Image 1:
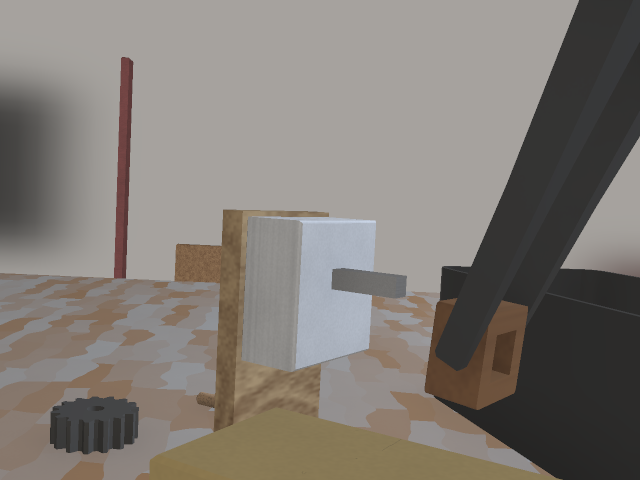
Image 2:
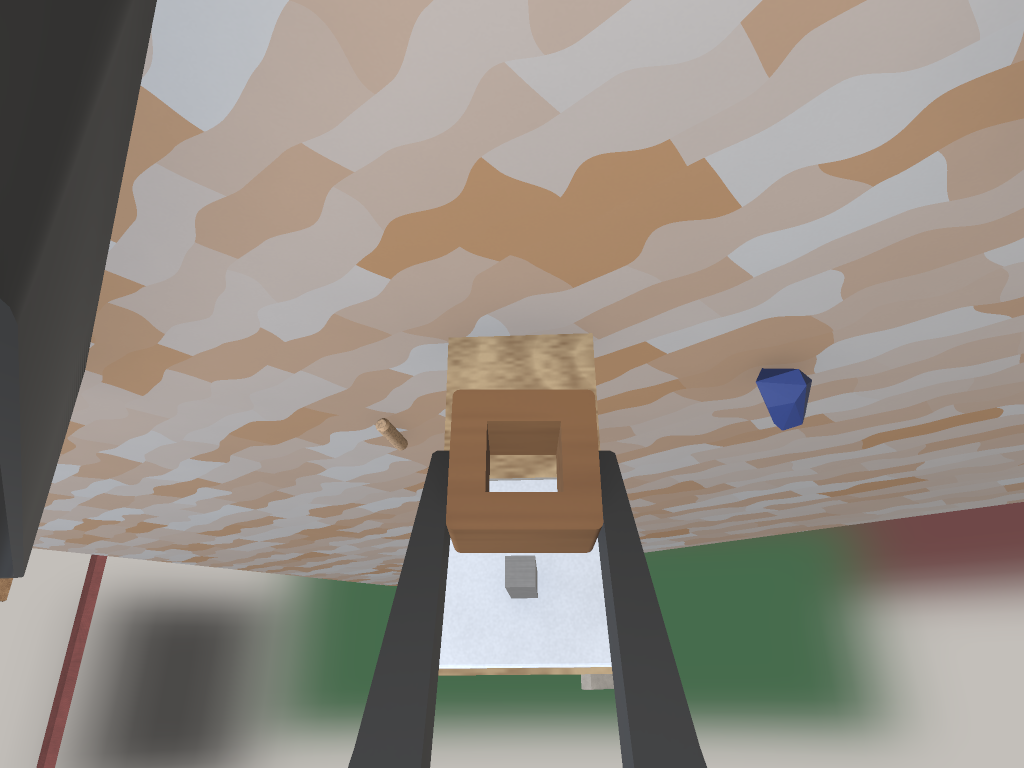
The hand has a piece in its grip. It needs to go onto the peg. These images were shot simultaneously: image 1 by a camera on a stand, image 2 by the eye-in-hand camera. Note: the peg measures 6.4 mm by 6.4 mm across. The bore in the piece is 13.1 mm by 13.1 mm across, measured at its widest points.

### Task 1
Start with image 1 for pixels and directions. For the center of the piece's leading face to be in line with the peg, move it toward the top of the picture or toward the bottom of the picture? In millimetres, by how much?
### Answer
Up, 13.4 mm

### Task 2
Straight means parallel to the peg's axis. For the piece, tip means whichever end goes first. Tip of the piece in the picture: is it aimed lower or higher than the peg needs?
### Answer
higher

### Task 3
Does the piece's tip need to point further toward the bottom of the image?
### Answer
Yes

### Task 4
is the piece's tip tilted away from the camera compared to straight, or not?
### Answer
yes

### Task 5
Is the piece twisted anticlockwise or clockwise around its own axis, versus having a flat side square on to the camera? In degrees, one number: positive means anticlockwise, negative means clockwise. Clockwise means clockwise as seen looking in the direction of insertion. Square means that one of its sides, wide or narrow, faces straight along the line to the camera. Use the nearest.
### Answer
+14
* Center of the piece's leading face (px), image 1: (451,341)
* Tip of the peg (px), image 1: (401,287)
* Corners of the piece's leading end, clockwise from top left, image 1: (436,301), (478,294), (465,377), (423,393)
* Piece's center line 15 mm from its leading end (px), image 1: (501,355)
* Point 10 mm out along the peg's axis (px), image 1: (431,291)
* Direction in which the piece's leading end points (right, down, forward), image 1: [-0.78, -0.16, 0.61]
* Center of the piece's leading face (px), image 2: (523,486)
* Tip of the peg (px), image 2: (520,571)
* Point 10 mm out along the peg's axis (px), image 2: (517,564)
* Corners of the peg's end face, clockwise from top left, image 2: (504,555), (535,555), (535,586), (504,587)
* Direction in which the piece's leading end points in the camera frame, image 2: [0.00, 0.48, 0.88]
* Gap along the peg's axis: 18.2 mm
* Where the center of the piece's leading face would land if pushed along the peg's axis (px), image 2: (526,508)
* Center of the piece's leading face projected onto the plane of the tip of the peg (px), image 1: (395,331)

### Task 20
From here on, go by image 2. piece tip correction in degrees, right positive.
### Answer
3

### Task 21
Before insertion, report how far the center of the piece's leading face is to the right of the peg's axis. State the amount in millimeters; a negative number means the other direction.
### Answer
+1.5

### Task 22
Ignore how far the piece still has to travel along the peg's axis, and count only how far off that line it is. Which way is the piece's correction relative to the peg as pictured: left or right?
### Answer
Left
